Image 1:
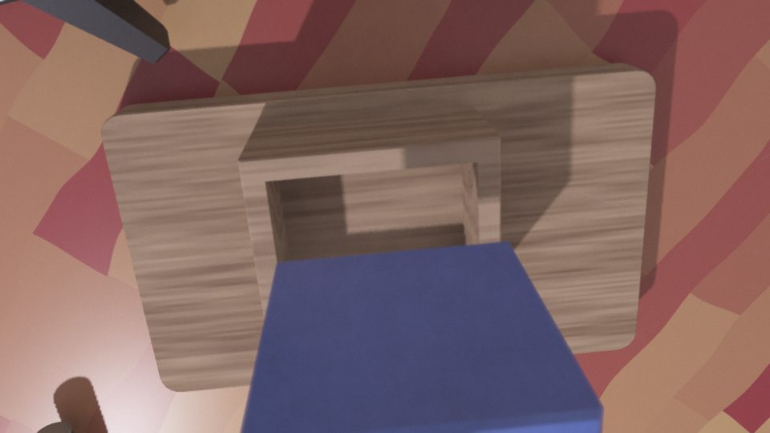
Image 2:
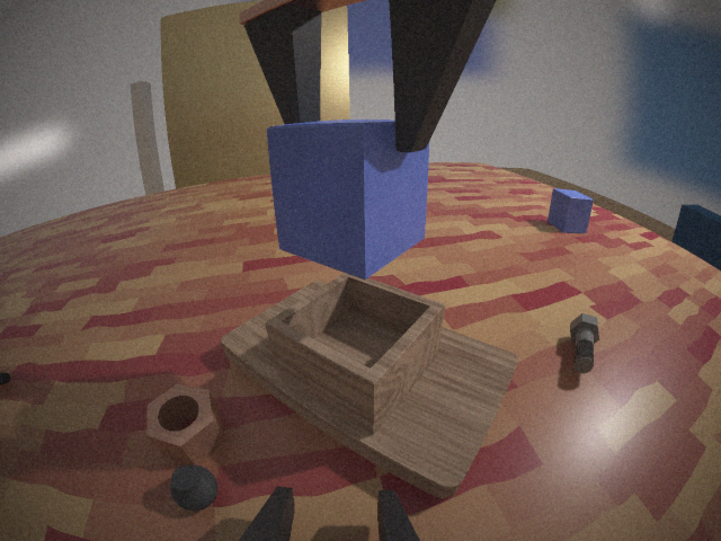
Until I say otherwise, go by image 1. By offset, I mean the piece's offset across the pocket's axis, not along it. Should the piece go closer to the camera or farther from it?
Closer

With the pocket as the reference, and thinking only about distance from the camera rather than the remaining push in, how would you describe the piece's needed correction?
Closer to the camera

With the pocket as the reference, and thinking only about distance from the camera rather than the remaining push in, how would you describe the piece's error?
Further from the camera than the target

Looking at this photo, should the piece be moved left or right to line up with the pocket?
It should be moved left.
